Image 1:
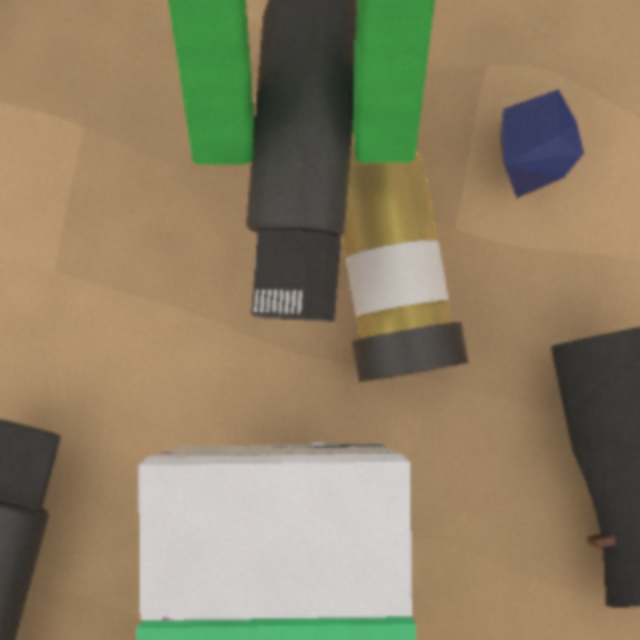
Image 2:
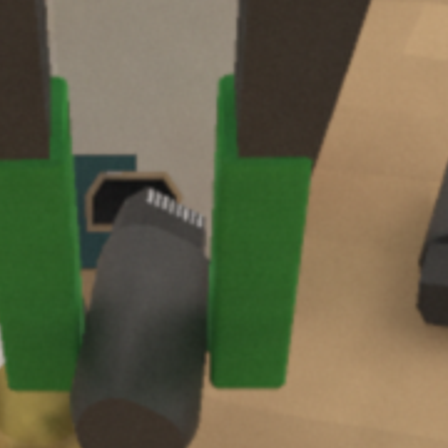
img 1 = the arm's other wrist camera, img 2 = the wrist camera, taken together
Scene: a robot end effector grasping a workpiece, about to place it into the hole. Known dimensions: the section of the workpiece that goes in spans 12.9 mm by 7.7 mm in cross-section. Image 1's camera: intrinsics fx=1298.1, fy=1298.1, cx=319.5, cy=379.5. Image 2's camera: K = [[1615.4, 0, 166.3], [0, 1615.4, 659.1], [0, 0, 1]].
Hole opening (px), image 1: [317, 446]
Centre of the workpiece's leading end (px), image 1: [288, 318]
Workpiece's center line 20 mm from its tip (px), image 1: [297, 193]
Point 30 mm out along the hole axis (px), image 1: [314, 265]
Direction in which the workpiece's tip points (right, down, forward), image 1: [-0.08, 1.00, -0.02]
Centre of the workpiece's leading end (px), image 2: [164, 222]
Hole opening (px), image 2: [134, 201]
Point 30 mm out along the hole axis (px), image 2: [134, 300]
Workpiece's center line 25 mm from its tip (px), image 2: [150, 313]
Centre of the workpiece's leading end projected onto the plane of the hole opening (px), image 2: [162, 158]
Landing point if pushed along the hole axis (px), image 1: [289, 448]
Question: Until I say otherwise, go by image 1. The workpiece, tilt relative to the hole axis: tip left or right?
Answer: Left
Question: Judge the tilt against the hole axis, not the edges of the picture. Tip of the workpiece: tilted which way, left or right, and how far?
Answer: 5.2° to the left
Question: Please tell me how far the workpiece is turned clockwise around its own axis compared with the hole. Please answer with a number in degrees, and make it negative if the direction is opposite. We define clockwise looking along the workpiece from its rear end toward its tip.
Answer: 26.9
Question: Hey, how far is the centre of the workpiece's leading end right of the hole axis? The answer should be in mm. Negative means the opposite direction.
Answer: -4
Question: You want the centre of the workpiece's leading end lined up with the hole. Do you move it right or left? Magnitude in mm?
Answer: 4 mm right
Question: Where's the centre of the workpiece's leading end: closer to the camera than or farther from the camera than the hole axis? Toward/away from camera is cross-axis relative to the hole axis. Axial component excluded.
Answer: Closer
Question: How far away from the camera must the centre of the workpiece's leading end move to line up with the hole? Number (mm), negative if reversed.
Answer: 7
